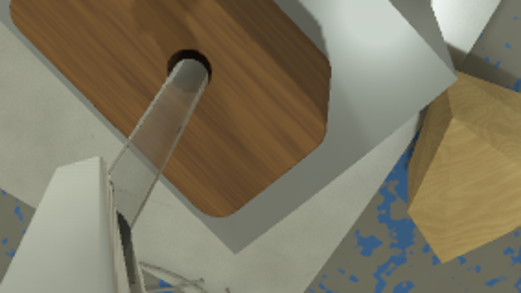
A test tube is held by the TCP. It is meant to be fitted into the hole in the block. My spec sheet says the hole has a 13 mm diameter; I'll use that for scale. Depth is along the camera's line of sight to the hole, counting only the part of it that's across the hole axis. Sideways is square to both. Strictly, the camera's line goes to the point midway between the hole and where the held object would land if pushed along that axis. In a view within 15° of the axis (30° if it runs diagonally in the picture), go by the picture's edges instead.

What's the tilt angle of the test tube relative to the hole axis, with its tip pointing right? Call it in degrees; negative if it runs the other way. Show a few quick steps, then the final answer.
Tip at [190, 75]
50 mm back along its center line: [150, 144]
If it were straight, that would be at [151, 145]
The difference has a component of 0.3 px left
At about 4.25 px/mm, that's 0.3 / 4.25 = 0.1 mm
Its tail end leans asin(0.1 / 50) = 0° that way
Answer: 0

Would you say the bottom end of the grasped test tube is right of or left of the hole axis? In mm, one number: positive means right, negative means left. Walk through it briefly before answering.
Tip at [190, 75], hole at [189, 71]
Gap along the axis ≈ 1.6 mm
Pushed straight in, it lands at [191, 73]
Its miss has a component of 3.4 px right
Scale that way ≈ 3.42 px/mm
Offset = 3.4 / 3.42 = 1.0 mm
Answer: 1.0

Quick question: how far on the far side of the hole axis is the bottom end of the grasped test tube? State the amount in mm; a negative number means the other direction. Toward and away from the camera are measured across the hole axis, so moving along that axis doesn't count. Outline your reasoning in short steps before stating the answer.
Tip at [190, 75], hole at [189, 71]
Gap along the axis ≈ 1.6 mm
Pushed straight in, it lands at [191, 73]
Its miss has a component of 0.8 px away from the camera
Scale that way ≈ 3.18 px/mm
Offset = 0.8 / 3.18 = 0.3 mm
Answer: 0.3
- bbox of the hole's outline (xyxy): [167, 49, 211, 91]
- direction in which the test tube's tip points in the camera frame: [0.27, -0.30, 0.91]
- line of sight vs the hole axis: 22°
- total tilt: 0°
